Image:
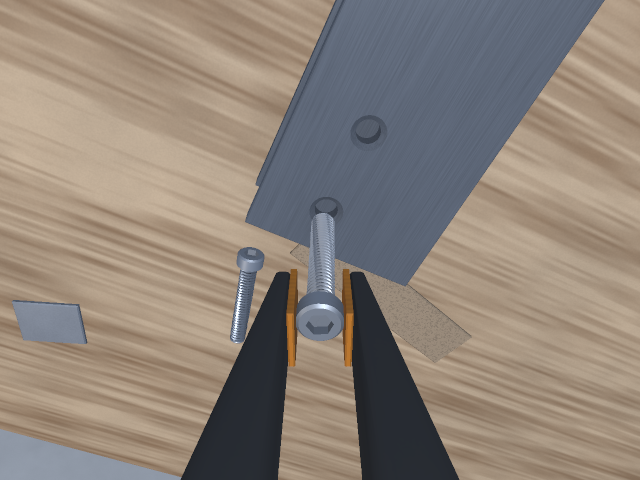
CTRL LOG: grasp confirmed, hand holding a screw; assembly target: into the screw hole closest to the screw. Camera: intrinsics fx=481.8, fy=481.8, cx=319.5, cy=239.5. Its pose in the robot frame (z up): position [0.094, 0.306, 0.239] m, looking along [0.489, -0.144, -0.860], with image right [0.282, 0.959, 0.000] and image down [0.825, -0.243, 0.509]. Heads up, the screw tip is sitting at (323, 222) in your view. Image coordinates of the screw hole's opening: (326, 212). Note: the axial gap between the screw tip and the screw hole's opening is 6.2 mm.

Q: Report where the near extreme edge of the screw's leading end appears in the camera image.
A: (322, 212)
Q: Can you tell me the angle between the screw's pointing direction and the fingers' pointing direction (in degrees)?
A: 3.2
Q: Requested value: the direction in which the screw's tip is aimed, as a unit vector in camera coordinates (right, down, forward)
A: [0.02, -0.52, 0.85]
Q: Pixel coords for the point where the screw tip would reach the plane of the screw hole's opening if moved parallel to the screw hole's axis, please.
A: (322, 213)
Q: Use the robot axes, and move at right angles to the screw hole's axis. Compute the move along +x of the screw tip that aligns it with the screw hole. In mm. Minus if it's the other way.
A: -0.3
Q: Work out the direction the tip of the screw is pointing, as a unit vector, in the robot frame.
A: [-0.01, 0.02, -1.00]
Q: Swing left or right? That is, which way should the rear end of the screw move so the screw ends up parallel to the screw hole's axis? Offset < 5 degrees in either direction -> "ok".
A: ok
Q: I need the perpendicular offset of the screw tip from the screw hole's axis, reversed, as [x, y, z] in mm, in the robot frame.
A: [-0.3, 1.3, 0.0]
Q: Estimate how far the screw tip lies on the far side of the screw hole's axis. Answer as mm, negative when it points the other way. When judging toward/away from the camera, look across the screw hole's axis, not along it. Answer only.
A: 0.6
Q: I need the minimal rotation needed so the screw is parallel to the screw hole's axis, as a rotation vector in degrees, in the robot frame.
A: [-1, -1, 0]
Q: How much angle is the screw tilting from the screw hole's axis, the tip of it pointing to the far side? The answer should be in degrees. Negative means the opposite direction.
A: -0.9
